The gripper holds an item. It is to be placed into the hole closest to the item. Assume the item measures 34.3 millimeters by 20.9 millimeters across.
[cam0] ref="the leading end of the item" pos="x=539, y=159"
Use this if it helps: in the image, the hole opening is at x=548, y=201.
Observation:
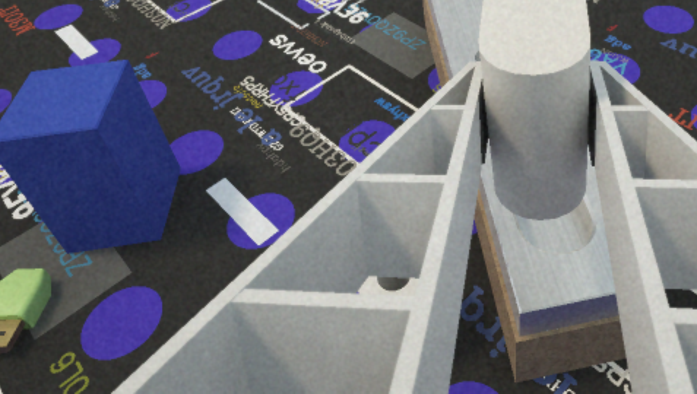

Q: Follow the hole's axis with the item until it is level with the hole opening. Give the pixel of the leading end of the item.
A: x=534, y=265
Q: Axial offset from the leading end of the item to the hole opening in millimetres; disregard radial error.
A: 43.5 mm
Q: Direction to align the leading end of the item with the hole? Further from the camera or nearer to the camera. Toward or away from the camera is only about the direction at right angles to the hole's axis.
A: Further
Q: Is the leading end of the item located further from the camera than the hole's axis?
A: No
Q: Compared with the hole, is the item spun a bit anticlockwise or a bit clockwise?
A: clockwise
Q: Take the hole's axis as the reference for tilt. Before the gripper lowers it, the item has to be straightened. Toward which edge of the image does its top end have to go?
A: Right
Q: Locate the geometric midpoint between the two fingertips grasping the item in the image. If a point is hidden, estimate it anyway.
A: x=536, y=92
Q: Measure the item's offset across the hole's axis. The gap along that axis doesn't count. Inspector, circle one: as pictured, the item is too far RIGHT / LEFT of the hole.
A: Left
